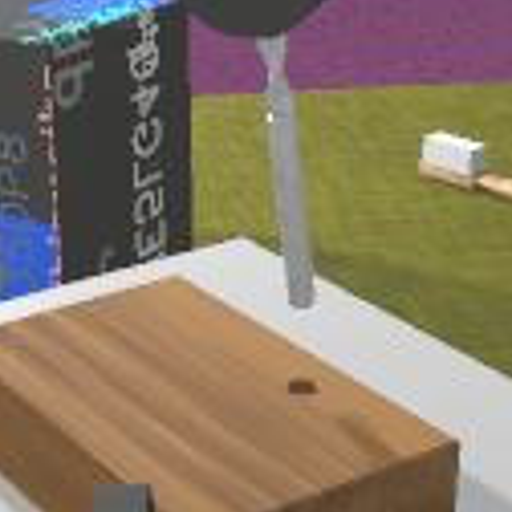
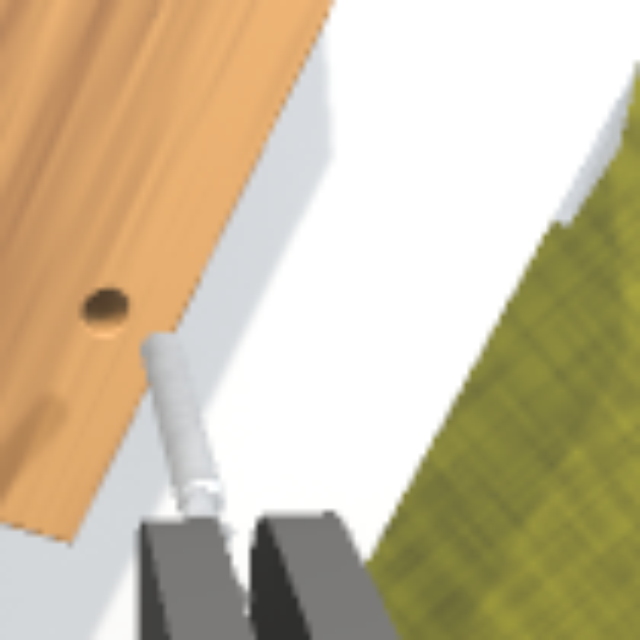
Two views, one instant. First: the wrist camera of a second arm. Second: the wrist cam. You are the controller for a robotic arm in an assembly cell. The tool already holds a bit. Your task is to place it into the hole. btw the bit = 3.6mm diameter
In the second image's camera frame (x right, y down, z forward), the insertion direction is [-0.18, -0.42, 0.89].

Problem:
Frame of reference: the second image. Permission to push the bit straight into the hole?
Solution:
No. Swing the bit's rear end 11.6° right, pivoting on its leading end. Shift the bit 0.002 m left and 0.001 m toward the bottom of the picture. Then guide it straight in.
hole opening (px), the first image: (303, 386)
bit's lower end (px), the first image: (302, 303)
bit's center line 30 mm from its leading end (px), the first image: (278, 99)
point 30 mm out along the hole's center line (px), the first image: (306, 174)
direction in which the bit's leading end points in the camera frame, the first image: [0.15, 0.79, 0.59]
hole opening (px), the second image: (105, 312)
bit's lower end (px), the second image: (161, 348)
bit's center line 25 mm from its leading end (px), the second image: (196, 483)
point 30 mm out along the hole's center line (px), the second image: (213, 460)
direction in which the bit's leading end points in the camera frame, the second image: [0.02, -0.43, 0.90]
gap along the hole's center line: 0.011 m
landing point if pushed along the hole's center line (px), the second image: (122, 297)
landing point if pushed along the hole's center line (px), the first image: (301, 379)
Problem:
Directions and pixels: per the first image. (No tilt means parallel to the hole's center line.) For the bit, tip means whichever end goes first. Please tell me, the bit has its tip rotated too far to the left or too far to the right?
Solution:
Too far to the right.
